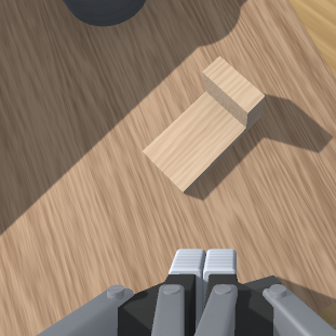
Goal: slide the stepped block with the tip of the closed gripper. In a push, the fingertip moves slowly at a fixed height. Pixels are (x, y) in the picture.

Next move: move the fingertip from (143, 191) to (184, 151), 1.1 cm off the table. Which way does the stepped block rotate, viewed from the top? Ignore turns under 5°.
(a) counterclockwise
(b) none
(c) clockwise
b
